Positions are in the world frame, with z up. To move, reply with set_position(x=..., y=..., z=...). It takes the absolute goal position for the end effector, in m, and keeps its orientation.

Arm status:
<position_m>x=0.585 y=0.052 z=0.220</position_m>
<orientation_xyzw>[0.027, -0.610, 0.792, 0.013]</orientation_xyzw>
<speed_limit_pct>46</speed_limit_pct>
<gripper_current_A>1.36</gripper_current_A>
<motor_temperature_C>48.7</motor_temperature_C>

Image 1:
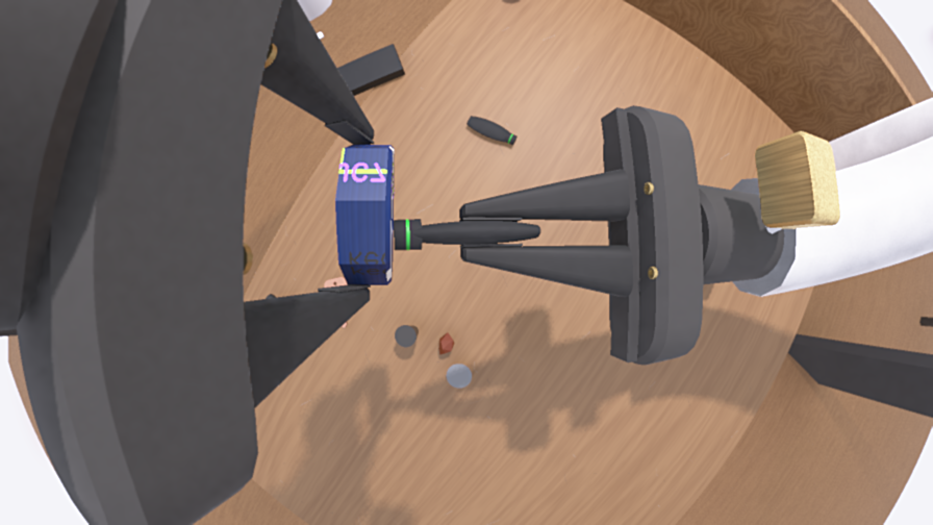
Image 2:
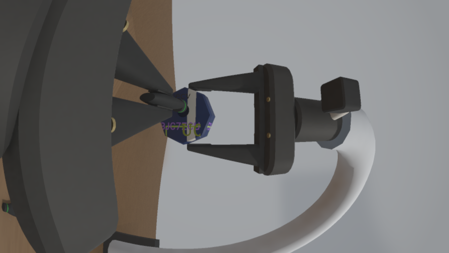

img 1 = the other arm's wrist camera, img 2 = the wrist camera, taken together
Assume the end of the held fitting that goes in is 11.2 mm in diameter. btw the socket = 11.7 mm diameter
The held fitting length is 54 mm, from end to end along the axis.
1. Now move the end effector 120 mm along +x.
set_position(x=0.705, y=0.052, z=0.220)
